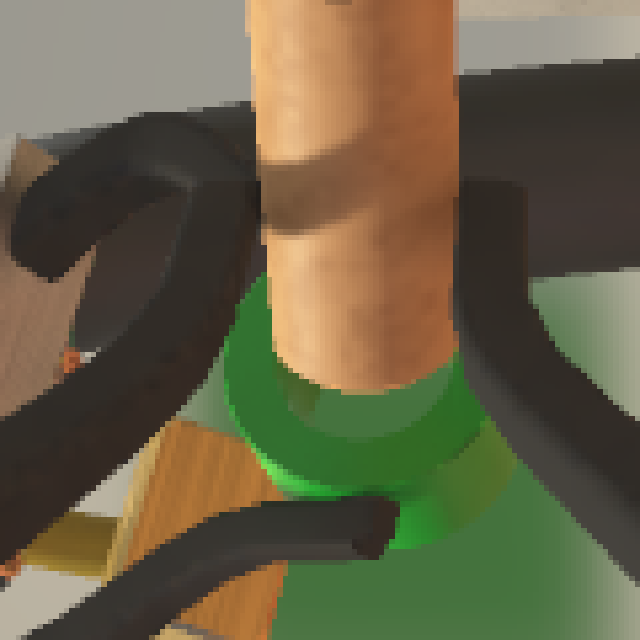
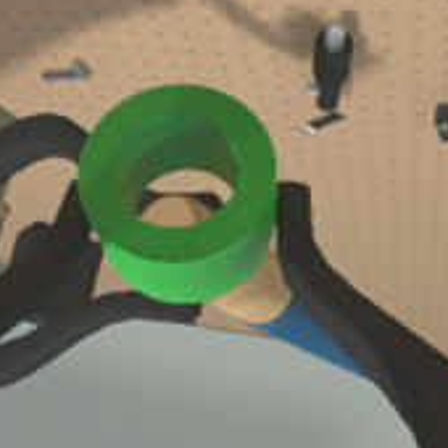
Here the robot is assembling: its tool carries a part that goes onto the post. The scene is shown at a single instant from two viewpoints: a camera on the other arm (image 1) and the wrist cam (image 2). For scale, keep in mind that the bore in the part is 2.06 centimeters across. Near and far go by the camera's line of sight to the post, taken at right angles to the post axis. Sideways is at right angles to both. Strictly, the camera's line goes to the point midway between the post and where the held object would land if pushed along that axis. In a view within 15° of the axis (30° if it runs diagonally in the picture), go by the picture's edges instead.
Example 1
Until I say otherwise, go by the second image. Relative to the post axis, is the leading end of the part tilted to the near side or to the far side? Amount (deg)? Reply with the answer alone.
27 degrees to the far side

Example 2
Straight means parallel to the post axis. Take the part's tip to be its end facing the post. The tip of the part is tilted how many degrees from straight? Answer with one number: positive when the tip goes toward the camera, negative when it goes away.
-27°

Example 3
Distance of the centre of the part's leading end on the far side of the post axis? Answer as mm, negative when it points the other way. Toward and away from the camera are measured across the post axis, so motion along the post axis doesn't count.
-16.1

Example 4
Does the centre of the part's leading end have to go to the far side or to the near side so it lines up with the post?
Far side

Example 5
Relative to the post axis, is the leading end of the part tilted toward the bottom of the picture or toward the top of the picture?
Down
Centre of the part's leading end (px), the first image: (364, 353)
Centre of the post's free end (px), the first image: (367, 345)
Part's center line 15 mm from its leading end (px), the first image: (385, 405)
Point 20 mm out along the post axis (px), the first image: (376, 500)
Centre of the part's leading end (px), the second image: (187, 219)
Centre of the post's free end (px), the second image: (163, 231)
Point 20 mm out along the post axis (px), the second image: (100, 194)
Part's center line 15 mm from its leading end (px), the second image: (179, 184)
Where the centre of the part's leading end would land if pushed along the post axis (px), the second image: (224, 242)
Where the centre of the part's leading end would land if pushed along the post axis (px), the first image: (358, 257)

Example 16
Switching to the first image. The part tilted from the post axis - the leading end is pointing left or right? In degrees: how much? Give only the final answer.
8 degrees left

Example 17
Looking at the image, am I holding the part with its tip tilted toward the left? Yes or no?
Yes
